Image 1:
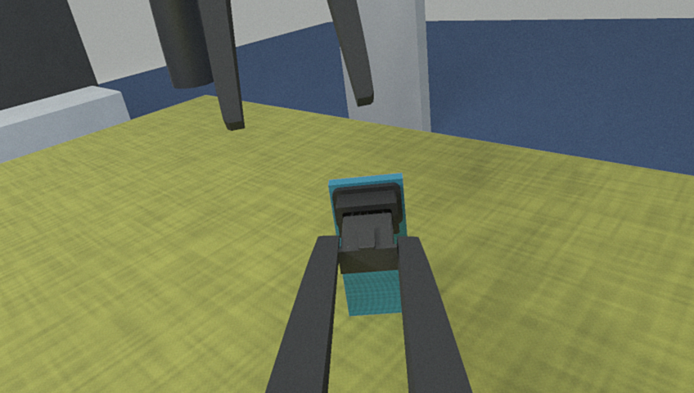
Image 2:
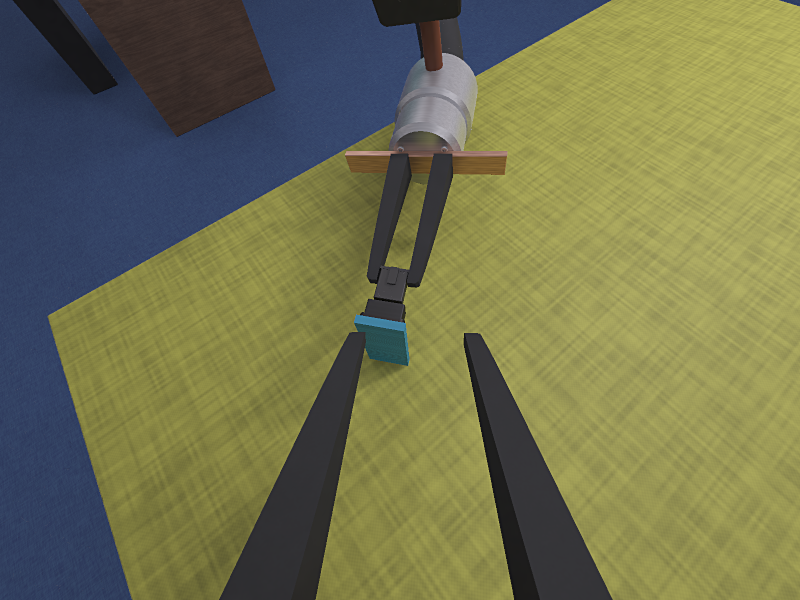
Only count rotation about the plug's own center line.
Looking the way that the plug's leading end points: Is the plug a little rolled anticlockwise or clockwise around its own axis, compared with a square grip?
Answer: Anticlockwise
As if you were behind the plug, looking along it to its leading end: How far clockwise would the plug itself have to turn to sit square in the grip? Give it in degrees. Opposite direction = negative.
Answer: 6
